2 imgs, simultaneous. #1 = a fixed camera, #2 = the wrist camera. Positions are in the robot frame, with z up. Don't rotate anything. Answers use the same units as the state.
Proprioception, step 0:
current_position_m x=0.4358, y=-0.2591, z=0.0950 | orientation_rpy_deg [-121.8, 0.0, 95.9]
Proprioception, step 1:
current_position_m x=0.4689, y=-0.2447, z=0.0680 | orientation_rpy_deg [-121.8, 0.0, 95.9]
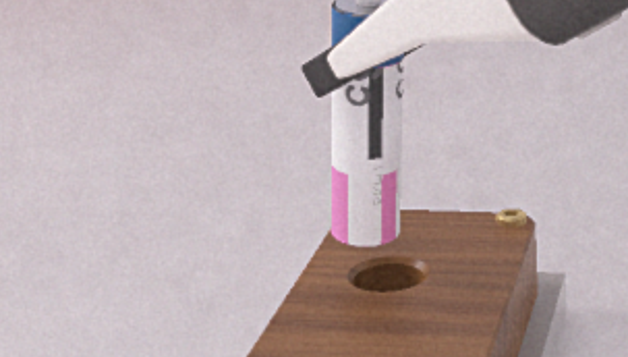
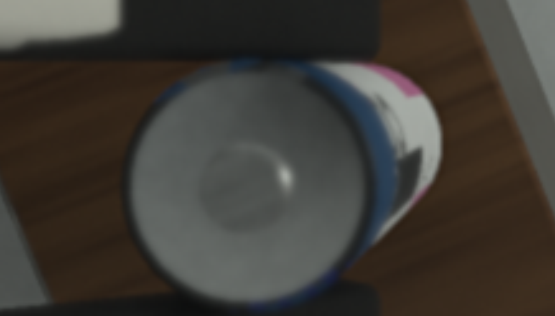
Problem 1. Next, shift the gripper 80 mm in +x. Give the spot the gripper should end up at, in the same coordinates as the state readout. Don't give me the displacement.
x=0.5489, y=-0.2447, z=0.0680

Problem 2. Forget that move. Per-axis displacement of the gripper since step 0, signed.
x=0.0331, y=0.0144, z=-0.0270
